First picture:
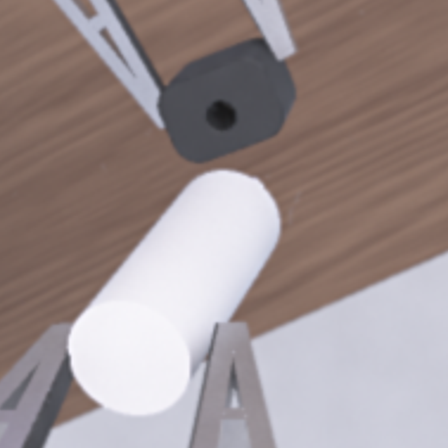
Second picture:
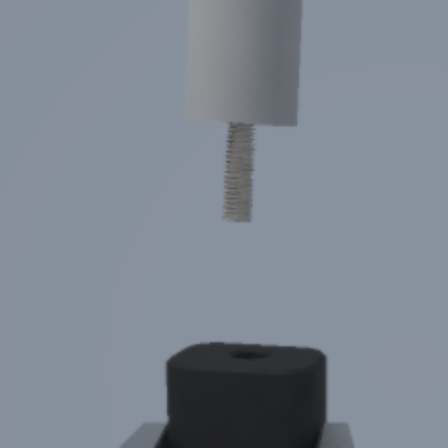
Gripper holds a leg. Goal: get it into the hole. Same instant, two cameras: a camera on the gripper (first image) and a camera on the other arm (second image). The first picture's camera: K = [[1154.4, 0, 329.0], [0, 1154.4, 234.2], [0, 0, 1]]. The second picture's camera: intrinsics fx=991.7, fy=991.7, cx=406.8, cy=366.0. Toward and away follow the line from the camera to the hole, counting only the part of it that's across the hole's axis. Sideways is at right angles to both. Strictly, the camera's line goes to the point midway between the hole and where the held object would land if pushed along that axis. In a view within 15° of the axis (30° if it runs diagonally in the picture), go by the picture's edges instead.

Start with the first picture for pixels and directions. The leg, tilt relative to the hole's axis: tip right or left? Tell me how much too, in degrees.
4° right

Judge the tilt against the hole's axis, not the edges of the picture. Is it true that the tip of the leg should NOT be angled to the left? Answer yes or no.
no

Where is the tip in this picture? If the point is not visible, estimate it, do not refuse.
(250, 189)

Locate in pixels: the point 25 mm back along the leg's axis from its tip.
(219, 232)

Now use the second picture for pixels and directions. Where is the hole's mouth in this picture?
(251, 354)

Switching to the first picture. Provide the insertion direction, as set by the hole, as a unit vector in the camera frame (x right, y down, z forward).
[0.10, -0.37, 0.92]

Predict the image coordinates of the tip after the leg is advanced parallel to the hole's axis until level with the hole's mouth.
(267, 156)

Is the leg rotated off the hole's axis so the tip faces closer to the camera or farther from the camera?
closer

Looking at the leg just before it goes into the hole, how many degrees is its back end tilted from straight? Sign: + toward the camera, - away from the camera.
-2°

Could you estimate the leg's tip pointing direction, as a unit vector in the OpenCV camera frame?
[0.18, -0.37, 0.91]

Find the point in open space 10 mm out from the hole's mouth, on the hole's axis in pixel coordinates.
(212, 129)

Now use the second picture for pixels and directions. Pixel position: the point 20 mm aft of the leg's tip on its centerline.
(241, 113)

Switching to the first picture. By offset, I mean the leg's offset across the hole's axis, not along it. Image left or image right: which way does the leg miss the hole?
Image right

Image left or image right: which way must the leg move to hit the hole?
Image left

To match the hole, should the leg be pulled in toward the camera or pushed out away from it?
Pulled in

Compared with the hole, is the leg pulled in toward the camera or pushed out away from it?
Pushed out

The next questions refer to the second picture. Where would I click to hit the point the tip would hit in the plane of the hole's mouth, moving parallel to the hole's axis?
(239, 338)

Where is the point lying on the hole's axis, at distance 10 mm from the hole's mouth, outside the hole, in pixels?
(250, 301)

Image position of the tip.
(237, 219)

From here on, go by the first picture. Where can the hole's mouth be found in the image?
(220, 116)
